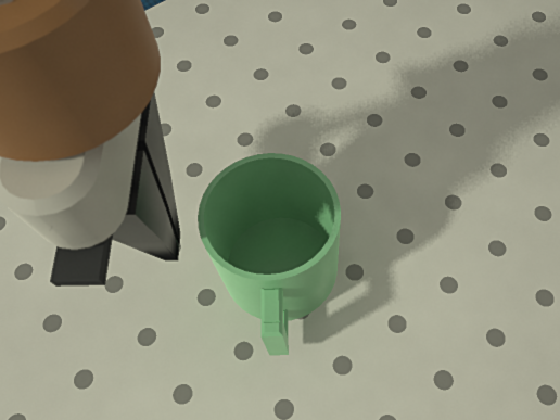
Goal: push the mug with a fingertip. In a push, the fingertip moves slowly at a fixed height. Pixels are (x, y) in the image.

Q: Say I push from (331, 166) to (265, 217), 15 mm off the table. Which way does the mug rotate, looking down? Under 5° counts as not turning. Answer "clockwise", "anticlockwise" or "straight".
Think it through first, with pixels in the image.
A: In the image, it goes mostly left.
The center of mass is at (276, 255). Projected to the push's height, it's at (279, 266).
The push's line passes above the center of mass.
Pushing left, above the center of mass, turns it counterclockwise.
Answer: anticlockwise
